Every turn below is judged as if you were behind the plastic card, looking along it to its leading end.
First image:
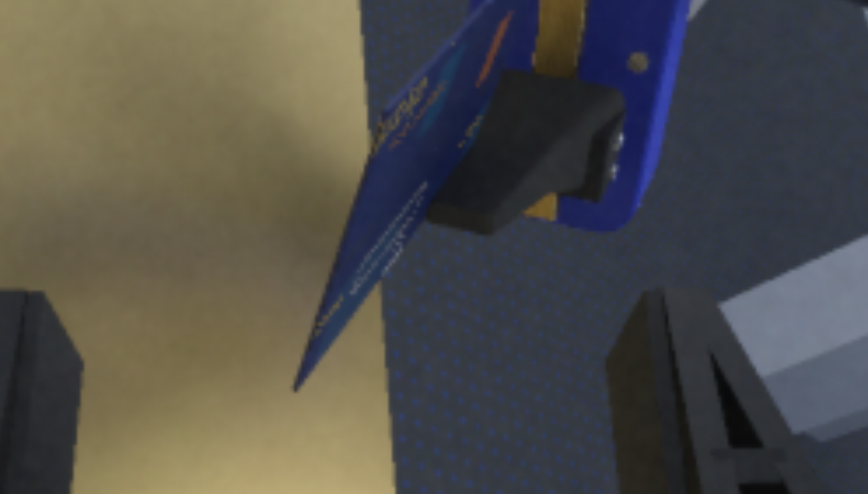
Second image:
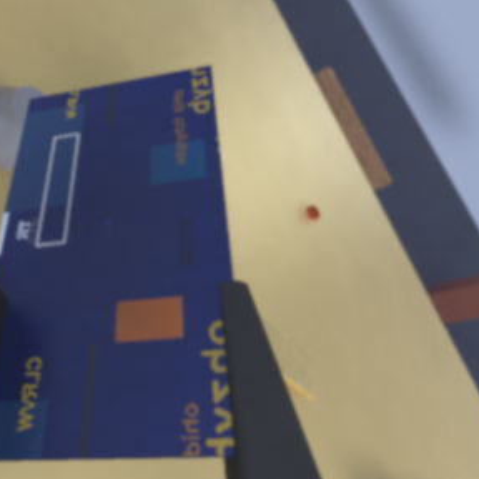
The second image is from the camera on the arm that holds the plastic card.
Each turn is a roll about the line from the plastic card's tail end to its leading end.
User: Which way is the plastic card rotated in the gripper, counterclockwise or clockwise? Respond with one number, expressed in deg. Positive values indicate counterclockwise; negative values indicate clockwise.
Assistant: 16
